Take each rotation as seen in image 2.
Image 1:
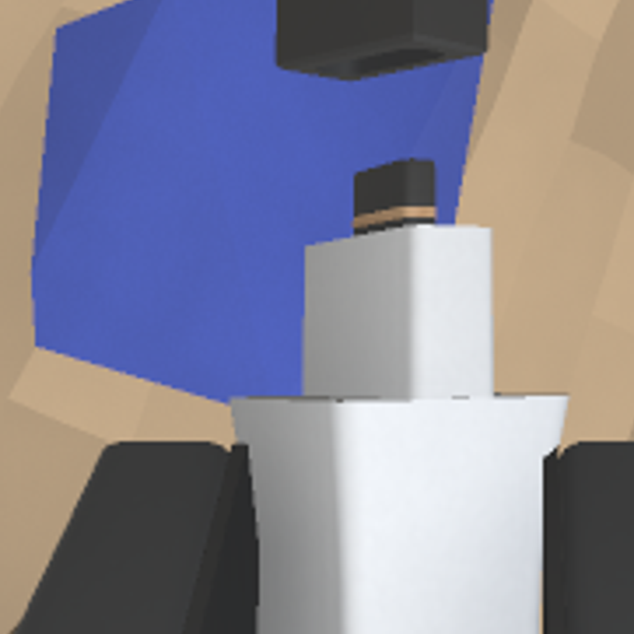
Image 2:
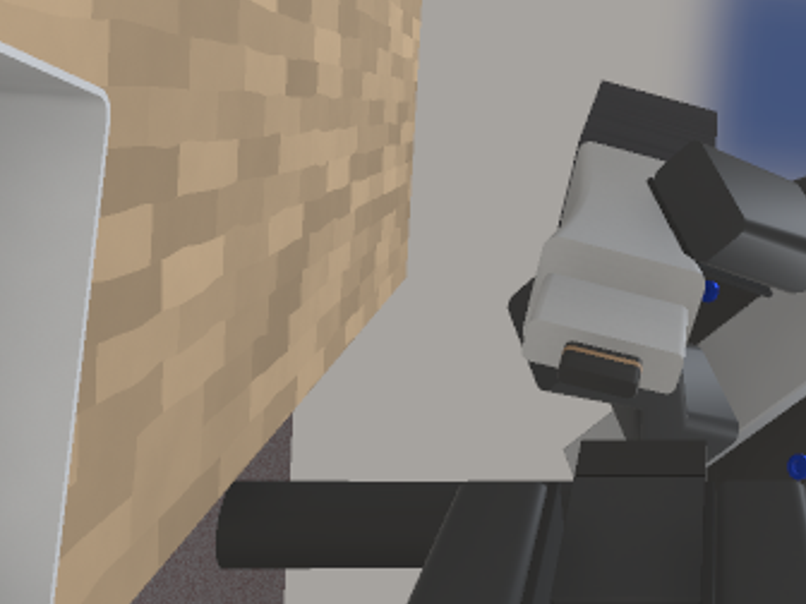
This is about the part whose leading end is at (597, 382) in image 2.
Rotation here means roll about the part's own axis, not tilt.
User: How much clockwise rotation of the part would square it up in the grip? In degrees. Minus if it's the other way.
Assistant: 31
